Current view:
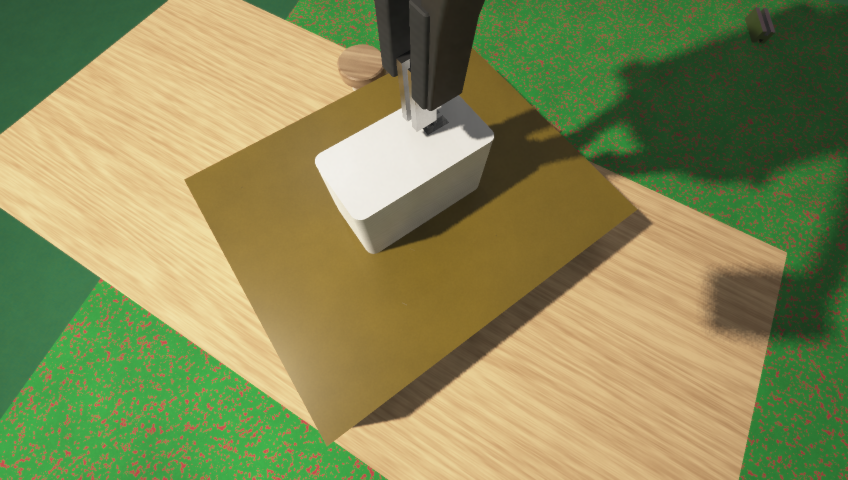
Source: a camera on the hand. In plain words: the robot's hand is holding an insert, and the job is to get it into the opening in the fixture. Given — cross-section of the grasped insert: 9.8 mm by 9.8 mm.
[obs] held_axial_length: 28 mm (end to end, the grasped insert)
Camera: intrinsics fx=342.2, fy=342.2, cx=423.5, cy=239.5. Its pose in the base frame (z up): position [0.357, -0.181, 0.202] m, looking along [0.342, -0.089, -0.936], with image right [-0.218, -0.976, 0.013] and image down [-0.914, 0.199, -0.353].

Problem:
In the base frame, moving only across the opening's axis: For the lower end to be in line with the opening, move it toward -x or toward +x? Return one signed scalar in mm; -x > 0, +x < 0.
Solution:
-2.4

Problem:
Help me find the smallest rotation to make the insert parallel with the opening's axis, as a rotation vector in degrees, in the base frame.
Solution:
[2, -2, 0]

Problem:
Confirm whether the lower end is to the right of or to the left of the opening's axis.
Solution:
Left

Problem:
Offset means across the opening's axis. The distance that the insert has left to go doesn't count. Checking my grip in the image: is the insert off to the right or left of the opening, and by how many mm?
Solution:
Left, 4.7 mm

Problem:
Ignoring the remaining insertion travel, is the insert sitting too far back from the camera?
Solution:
No.

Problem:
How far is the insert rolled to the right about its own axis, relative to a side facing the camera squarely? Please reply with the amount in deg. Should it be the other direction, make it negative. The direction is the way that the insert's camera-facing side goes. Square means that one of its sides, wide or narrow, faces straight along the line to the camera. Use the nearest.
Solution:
34

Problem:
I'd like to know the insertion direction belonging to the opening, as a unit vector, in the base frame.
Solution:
[0.00, 0.00, -1.00]

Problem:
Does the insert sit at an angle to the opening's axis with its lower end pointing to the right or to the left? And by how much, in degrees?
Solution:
2° right
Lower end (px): (419, 118)
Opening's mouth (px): (430, 119)
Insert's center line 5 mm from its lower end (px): (419, 109)
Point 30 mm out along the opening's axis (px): (433, 60)
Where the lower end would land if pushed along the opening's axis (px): (419, 126)
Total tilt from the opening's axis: 3°
